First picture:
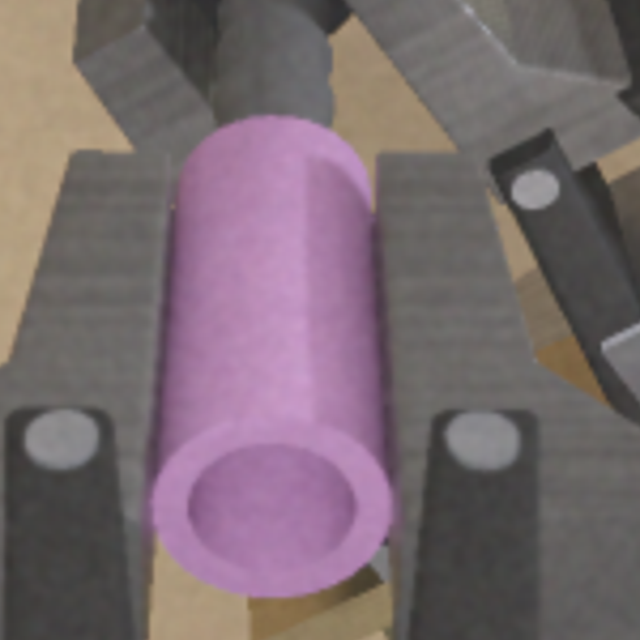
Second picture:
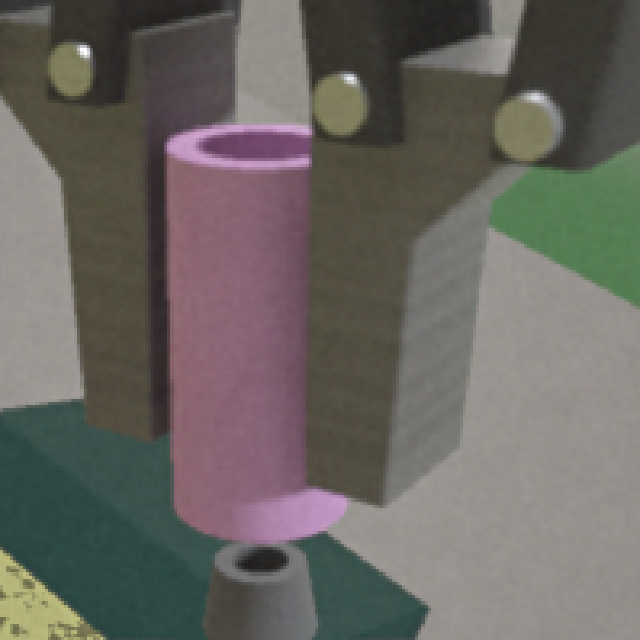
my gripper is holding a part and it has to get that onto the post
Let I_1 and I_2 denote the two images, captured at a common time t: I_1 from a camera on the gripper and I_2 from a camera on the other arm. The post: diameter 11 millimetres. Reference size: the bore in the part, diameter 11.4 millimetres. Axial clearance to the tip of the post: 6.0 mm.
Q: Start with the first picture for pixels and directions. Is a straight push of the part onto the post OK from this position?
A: Yes. It's lined up and straight, so push it straight on.
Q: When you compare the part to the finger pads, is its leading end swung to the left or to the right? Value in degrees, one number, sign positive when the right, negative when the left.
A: 0
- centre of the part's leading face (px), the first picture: [273, 195]
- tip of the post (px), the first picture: [273, 152]
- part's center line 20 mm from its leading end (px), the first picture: [272, 362]
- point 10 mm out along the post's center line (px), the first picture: [273, 225]
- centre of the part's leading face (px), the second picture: [260, 502]
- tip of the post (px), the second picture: [260, 559]
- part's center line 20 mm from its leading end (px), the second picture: [260, 300]
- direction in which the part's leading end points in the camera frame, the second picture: [0.00, 0.95, 0.31]
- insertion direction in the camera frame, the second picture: [0.00, 0.95, 0.31]
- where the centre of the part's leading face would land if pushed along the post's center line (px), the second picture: [260, 559]
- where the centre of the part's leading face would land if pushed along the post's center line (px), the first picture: [273, 152]
